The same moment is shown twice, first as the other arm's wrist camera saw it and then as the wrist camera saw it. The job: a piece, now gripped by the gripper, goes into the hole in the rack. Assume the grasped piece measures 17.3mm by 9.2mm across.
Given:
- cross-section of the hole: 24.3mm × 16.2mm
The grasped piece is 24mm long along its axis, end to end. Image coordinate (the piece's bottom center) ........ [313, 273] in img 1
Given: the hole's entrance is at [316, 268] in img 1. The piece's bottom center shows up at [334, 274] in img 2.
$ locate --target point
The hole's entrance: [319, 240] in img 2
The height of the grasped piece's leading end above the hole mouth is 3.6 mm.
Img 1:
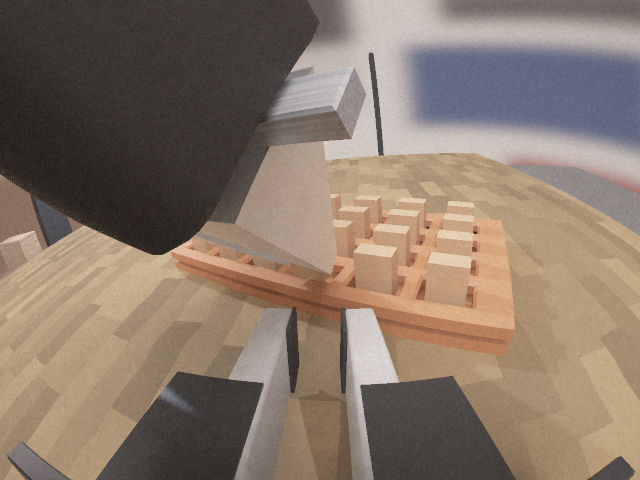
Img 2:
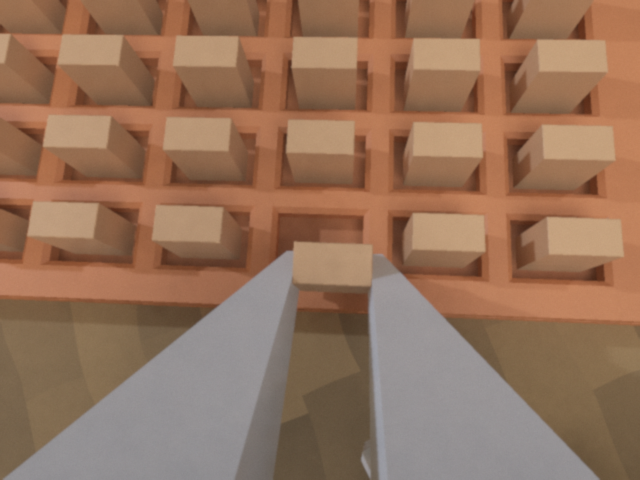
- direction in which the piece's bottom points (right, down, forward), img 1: [0.14, 0.89, 0.44]
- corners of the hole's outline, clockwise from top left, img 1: [288, 271], [305, 257], [345, 264], [329, 280]
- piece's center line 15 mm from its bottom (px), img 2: [333, 268]
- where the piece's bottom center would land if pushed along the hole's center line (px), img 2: [335, 276]

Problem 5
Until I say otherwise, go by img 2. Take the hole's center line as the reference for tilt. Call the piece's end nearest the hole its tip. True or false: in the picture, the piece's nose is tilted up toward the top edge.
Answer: True

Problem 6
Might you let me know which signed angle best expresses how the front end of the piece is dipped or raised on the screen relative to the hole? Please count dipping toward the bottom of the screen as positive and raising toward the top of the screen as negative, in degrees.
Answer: -3°

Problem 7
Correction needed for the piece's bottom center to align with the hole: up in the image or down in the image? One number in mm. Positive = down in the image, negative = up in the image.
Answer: -10

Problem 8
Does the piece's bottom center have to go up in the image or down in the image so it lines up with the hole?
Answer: up
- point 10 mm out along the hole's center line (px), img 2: [317, 232]
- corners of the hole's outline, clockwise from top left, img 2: [277, 211], [364, 214], [362, 271], [273, 268]
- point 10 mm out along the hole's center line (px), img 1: [313, 250]
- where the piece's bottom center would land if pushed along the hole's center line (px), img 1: [314, 279]
